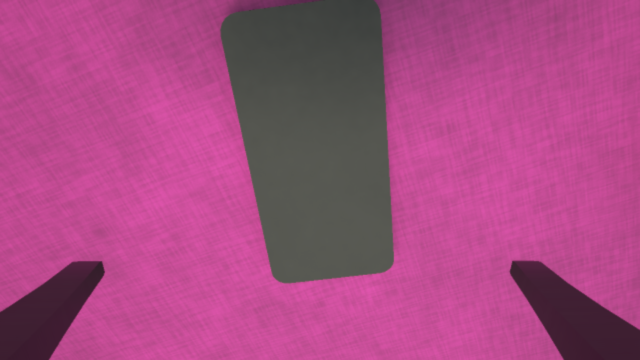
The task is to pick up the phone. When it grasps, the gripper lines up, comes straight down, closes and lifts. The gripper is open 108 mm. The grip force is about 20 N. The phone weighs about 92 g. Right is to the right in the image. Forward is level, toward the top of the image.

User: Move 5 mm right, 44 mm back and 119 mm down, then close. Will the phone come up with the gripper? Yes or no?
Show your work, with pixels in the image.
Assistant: Open fingertips: [226, 202] and [411, 203]
Their height above the table: 5 mm
Way in: clear.
The fingers overlap it by 5 mm from their tips.
Width at the pads: 76 mm
Once gripped, the pads press on it about 5° from head-on.
Weight: about 92 g
Center of mass: [318, 159], 28 mm horizontally from the middle of where it's gripped
The pads can hold that.
Answer: Yes

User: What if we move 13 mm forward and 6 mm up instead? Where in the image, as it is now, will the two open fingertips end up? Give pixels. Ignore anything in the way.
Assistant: [78, 237] and [530, 238]
